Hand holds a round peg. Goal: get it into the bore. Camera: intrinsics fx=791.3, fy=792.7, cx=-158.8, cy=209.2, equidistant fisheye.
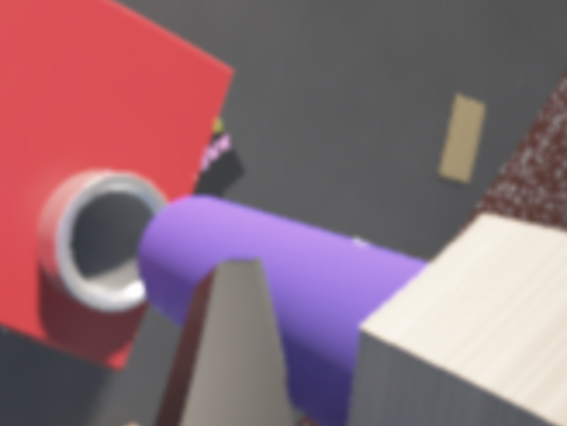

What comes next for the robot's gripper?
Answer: Tilt the round peg's back end 5 deg toward the top of the picture and 7 deg further from the camera, pivoting on its tip. Shift the round peg 0.6 mm toward the bottom of the picture and 2.6 mm further from the camera. Then guide it straight in.
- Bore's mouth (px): (119, 242)
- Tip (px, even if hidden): (190, 257)
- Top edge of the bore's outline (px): (131, 191)
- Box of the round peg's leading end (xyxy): [143, 205, 235, 309]
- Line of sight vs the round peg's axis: 28 deg
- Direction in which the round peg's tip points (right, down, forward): [0.00, -0.14, 0.99]
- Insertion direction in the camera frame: [-0.14, -0.08, 0.99]
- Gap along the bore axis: 36.9 mm
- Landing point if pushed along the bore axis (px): (111, 238)
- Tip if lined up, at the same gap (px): (199, 263)
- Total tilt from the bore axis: 8 deg
